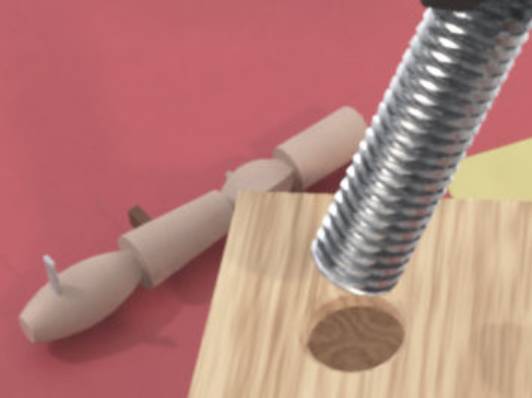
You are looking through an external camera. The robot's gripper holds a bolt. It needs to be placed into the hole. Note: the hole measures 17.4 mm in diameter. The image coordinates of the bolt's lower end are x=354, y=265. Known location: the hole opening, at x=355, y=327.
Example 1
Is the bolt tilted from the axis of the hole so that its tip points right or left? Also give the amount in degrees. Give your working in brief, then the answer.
Tip at x=354, y=265
50 mm back along its center line: x=474, y=29
If it were straight, that would be at x=330, y=38
The difference has a component of 145.6 px right
At about 6.63 px/mm, that's 145.6 / 6.63 = 22.0 mm
Its tail end leans asin(22.0 / 50) = 26° that way, so its tip points left
So: 26° left
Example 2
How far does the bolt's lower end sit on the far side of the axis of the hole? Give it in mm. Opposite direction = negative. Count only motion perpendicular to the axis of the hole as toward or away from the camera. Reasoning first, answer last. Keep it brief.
Tip at x=354, y=265, hole at x=355, y=327
Gap along the axis ≈ 18.7 mm
Pushed straight in, it lands at x=361, y=338
Its miss has a component of 12.1 px closer to the camera
Scale that way ≈ 4.53 px/mm
Offset = 12.1 / 4.53 = 2.7 mm
So: -2.7
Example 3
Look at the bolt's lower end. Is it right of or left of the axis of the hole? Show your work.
Tip at x=354, y=265, hole at x=355, y=327
Gap along the axis ≈ 18.7 mm
Pushed straight in, it lands at x=361, y=338
Its miss has a component of 5.2 px right
Scale that way ≈ 5.81 px/mm
Offset = 5.2 / 5.81 = 0.9 mm
So: Right
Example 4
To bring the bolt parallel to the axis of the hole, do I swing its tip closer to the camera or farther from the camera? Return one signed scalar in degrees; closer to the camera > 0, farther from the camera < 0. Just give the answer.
-6
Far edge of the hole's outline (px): x=351, y=289
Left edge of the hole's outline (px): x=305, y=333
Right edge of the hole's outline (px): x=404, y=321
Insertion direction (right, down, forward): [0.02, 0.78, 0.62]
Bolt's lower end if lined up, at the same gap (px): x=347, y=254
